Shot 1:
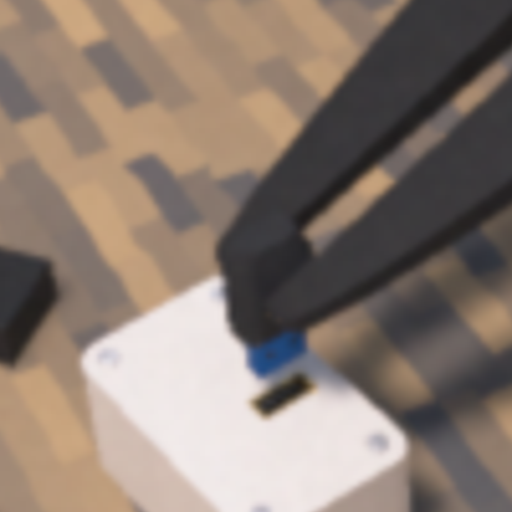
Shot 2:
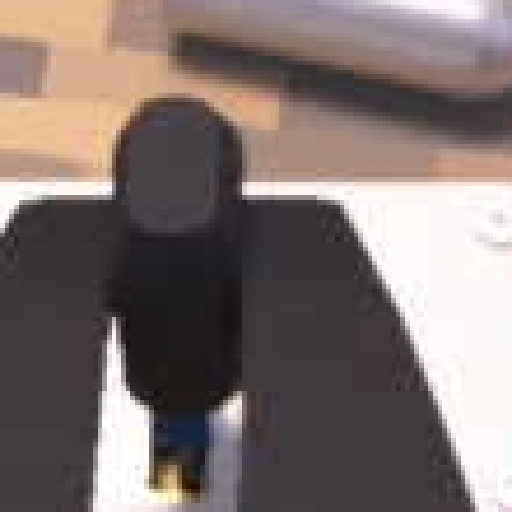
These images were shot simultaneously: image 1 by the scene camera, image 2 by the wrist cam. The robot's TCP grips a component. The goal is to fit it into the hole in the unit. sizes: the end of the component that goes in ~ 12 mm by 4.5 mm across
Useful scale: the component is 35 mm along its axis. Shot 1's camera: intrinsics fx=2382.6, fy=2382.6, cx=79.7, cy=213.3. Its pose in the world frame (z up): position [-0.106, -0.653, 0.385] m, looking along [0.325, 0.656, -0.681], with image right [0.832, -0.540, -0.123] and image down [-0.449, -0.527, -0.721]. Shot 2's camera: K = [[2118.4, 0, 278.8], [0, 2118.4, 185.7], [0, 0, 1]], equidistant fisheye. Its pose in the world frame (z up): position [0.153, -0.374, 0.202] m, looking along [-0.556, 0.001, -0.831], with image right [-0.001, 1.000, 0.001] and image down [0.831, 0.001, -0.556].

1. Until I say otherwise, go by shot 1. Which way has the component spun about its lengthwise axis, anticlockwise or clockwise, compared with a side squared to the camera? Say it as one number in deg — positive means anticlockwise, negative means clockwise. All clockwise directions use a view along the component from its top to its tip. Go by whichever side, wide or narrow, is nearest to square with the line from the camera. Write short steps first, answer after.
Across its tip, its midline runs from (252, 375) to (301, 346)
Square to the camera, that would run from (246, 363) to (307, 358)
So it's rolled about 32° anticlockwise
Answer: +32

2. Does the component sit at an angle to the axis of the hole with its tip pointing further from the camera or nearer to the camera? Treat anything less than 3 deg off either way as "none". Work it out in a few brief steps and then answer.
If it were straight, the component would be seen about 43° from end-on
It's seen about 43° from end-on
Its top leans 43 - 43 = 0°
Answer: none

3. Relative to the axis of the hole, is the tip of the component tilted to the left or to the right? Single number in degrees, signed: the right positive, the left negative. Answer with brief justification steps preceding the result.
Tip at (277, 361)
30 mm back along its center line: (266, 253)
If it were straight, that would be at (266, 253)
The difference has a component of 0.0 px to the right
At about 5.31 px/mm, that's 0.0 / 5.31 = 0.0 mm
Its top leans asin(0.0 / 30) = 0° that way
Answer: 0

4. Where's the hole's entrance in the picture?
(282, 395)

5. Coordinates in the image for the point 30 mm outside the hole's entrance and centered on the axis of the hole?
(272, 290)

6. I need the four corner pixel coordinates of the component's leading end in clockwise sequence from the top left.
(245, 368), (294, 340), (308, 353), (259, 381)

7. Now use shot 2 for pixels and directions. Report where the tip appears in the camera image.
(189, 389)

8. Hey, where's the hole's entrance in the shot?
(175, 429)

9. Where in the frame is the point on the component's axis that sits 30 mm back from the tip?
(176, 200)

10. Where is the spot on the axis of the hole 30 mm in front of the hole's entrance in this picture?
(160, 255)

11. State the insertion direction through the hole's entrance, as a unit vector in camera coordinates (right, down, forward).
[0.00, 0.56, 0.83]

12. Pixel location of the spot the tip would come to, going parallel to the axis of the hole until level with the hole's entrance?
(193, 433)

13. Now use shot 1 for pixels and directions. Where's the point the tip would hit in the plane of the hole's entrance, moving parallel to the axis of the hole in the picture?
(279, 389)

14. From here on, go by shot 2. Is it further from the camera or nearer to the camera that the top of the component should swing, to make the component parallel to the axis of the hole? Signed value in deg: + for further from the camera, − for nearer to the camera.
0

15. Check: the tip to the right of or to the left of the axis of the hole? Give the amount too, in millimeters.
Right, 1.5 mm
